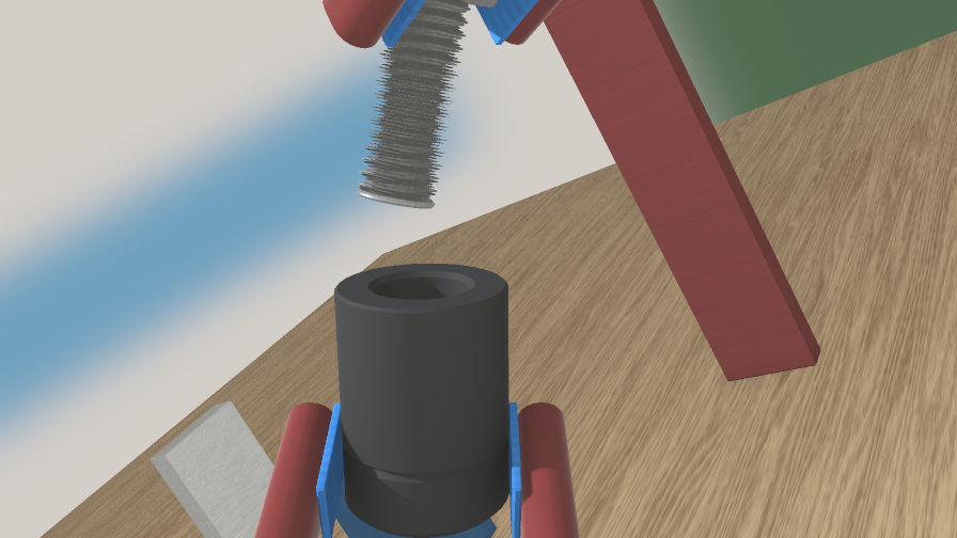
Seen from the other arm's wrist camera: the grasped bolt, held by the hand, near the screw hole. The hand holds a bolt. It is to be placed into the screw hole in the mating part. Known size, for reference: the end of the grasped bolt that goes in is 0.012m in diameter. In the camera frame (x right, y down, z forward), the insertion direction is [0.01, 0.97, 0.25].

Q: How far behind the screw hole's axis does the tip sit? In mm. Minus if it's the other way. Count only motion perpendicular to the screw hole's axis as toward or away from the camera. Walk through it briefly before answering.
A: Tip at [395, 201], screw hole at [421, 284]
Gap along the axis ≈ 9.8 mm
Pushed straight in, it lands at [397, 264]
Its miss has a component of 20.1 px away from the viewer
Scale that way ≈ 1.78 px/mm
Offset = 20.1 / 1.78 = 11.3 mm
=> +11.3

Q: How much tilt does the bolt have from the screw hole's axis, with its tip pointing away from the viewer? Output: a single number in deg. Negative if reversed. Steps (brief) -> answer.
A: If it were straight, the bolt would be seen about 80° from end-on
It's seen about 84° from end-on
Its back end leans 84 - 80 = 4° away from the viewer, so its tip points toward the viewer
=> -4

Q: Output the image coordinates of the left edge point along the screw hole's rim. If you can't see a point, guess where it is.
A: [373, 285]

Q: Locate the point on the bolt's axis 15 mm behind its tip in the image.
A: [413, 100]

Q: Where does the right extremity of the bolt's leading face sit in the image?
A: [433, 208]

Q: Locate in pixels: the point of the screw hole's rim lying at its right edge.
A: [469, 282]

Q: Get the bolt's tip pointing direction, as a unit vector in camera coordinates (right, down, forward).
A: [-0.18, 0.97, 0.15]

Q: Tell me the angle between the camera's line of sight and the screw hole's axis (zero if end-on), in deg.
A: 74

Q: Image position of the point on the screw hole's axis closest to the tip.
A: [419, 215]

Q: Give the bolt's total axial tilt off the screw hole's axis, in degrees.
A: 13
